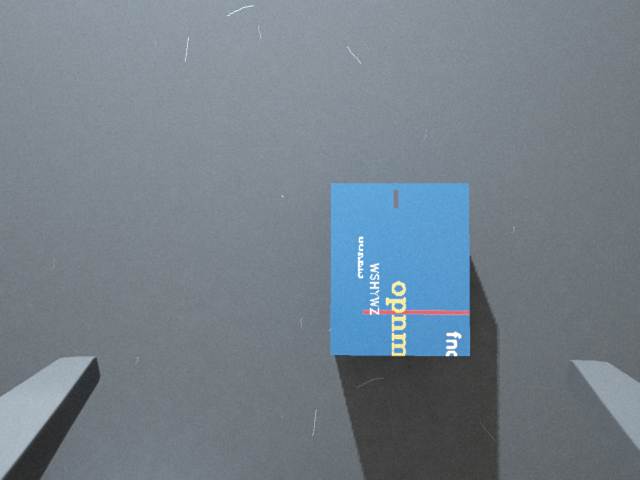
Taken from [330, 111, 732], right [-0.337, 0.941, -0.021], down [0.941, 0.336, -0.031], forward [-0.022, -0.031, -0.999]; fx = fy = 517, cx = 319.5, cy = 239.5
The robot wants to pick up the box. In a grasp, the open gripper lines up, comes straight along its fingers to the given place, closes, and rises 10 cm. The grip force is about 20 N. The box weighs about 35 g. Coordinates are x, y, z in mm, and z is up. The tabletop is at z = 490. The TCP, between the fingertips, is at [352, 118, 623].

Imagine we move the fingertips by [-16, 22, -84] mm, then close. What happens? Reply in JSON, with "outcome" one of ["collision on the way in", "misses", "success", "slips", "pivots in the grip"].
{"outcome": "misses"}

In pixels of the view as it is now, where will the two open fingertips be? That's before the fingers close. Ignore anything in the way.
[269, 299] and [534, 300]

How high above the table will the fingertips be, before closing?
49 mm
